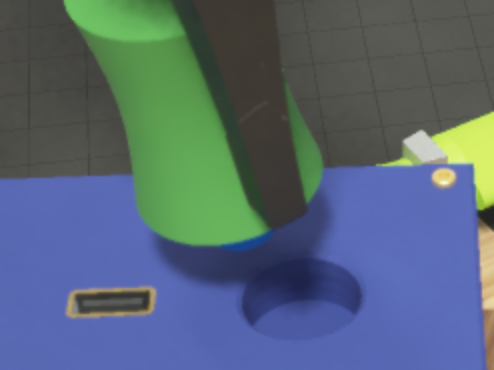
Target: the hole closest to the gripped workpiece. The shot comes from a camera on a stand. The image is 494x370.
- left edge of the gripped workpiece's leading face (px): (211, 234)
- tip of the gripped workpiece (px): (244, 227)
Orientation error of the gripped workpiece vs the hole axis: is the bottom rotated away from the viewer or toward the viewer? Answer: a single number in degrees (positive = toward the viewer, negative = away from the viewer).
0
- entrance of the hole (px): (301, 294)
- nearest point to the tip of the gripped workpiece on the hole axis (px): (296, 251)
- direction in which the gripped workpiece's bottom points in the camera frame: [0.09, 0.71, 0.69]
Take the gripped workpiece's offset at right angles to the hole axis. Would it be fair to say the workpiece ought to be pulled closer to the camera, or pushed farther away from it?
pulled
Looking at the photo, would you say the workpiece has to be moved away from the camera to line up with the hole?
No
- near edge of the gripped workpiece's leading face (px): (246, 249)
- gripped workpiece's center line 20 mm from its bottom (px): (215, 135)
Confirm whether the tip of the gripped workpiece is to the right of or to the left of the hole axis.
left
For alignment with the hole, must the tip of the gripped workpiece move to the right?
yes
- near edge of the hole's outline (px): (306, 336)
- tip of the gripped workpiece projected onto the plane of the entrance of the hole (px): (249, 271)
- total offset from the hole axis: 10.7 mm
